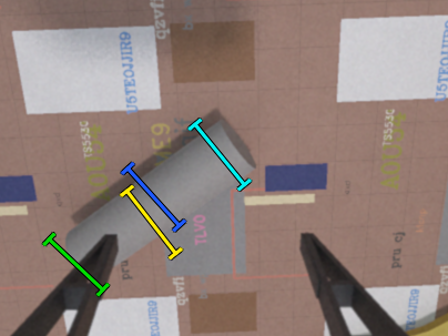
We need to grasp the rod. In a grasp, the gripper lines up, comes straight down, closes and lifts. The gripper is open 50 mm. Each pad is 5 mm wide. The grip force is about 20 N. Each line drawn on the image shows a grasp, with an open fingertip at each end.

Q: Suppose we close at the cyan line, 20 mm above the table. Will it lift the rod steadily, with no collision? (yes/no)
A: yes
